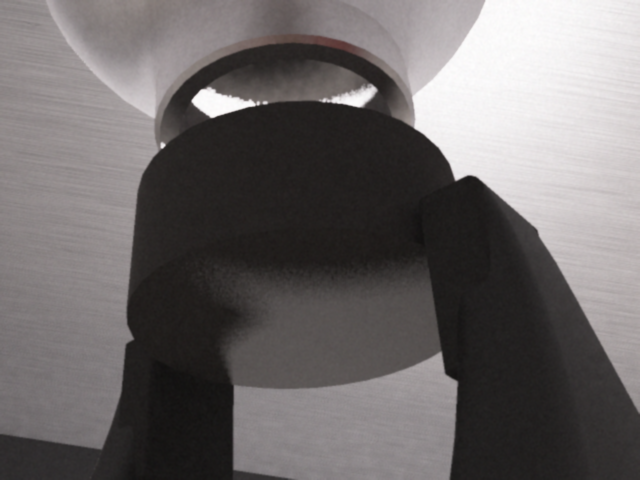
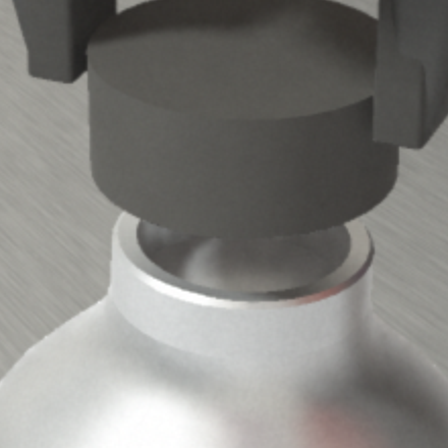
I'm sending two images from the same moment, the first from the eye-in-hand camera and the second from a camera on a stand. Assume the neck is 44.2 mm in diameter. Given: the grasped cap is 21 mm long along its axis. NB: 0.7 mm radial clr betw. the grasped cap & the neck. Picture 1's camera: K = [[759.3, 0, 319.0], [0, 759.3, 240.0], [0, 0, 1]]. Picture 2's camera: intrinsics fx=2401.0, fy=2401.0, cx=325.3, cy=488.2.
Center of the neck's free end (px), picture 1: [287, 139]
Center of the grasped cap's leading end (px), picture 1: [298, 208]
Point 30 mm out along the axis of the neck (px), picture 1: [300, 292]
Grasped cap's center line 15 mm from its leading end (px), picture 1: [302, 290]
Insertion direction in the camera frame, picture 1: [-0.09, -0.82, 0.56]
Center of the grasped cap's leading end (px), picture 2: [244, 166]
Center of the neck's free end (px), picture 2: [244, 236]
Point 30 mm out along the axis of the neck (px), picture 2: [253, 73]
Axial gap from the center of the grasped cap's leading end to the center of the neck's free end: 13.8 mm
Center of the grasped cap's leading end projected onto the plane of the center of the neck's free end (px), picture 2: [240, 239]
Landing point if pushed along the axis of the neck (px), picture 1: [292, 143]

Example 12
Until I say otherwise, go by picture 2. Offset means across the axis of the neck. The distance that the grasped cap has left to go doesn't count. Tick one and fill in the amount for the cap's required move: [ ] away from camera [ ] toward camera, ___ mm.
Away from camera, 1.2 mm

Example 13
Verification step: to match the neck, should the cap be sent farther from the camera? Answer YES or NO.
YES

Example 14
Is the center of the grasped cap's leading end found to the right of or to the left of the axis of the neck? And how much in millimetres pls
Left, 0.5 mm

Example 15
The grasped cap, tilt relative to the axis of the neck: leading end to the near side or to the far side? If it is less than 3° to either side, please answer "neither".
neither

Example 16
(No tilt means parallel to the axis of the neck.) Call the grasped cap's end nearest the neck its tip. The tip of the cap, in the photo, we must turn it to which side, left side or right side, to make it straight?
left

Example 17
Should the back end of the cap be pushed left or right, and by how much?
Right, 2°

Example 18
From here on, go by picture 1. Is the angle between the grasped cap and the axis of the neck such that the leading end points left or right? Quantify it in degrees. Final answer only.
Right, 2°

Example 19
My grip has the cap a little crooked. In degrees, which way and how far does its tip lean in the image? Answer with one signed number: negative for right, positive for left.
-2°
